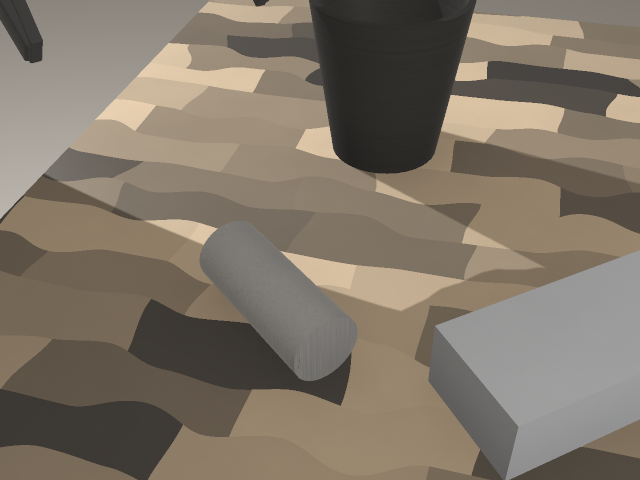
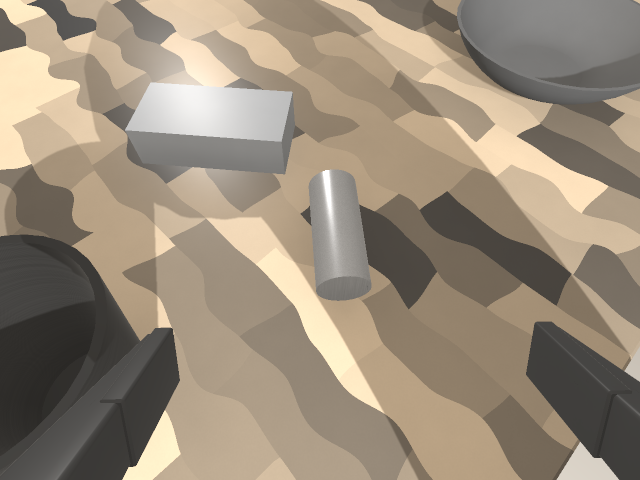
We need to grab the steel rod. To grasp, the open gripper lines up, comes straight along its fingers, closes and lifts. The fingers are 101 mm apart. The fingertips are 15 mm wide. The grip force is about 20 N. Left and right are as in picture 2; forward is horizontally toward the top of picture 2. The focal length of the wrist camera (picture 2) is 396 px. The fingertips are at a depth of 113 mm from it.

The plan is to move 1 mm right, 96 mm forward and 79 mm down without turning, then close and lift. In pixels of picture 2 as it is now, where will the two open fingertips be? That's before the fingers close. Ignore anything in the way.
(252, 230) and (425, 228)

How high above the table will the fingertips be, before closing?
21 mm

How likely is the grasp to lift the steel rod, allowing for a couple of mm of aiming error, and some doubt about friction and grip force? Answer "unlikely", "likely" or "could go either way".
likely

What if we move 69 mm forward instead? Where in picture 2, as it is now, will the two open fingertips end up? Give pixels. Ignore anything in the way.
(212, 172) and (477, 168)

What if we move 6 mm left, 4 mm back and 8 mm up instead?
(144, 359) and (525, 353)
